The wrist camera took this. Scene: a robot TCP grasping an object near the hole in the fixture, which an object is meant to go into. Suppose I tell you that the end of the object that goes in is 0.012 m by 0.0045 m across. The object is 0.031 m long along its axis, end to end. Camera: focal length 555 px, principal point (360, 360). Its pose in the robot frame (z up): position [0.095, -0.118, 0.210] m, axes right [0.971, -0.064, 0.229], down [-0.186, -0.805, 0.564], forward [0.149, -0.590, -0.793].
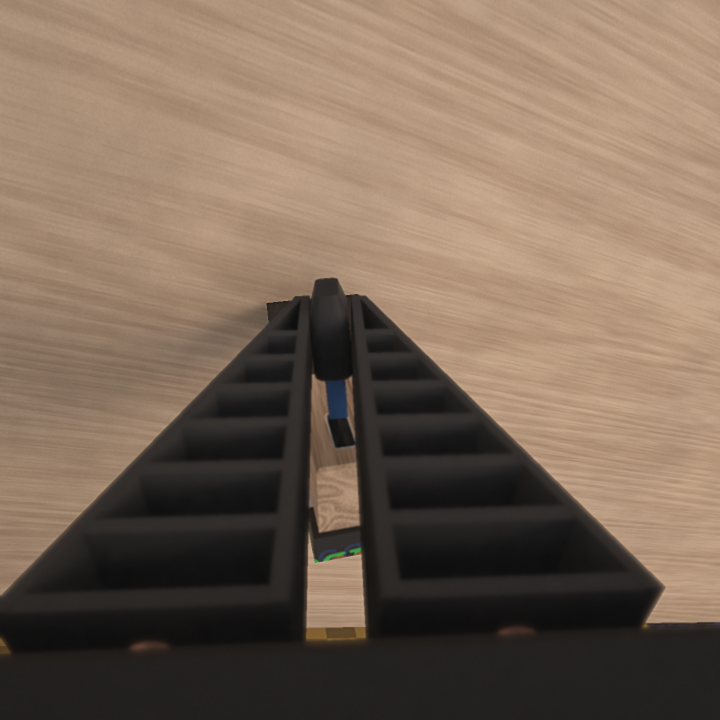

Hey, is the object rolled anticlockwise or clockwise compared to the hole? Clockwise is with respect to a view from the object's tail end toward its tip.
clockwise
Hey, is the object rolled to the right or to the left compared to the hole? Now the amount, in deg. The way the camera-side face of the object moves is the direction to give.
left, 10°
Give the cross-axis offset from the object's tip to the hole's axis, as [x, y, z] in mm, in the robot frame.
[0.0, 0.0, 2.4]
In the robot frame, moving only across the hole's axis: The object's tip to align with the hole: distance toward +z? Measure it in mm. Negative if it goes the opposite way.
2.4
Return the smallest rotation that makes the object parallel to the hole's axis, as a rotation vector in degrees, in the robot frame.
[7, -1, -3]
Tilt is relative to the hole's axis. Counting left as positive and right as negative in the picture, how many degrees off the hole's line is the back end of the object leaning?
4°
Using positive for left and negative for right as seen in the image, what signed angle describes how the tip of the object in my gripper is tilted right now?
-4°
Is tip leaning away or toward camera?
toward
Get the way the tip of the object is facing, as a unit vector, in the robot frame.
[-0.03, -0.99, 0.11]
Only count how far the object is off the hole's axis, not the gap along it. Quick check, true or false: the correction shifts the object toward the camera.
True
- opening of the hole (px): (340, 429)
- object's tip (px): (338, 405)
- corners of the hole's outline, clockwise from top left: (325, 414), (345, 412), (356, 445), (335, 448)
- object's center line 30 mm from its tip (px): (326, 292)
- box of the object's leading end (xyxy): [329, 391, 348, 419]
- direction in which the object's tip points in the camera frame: [0.06, 0.87, 0.49]
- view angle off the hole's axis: 48°
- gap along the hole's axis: 6.0 mm
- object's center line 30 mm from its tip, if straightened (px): (337, 298)
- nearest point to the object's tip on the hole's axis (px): (340, 411)
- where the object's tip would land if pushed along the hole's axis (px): (338, 423)
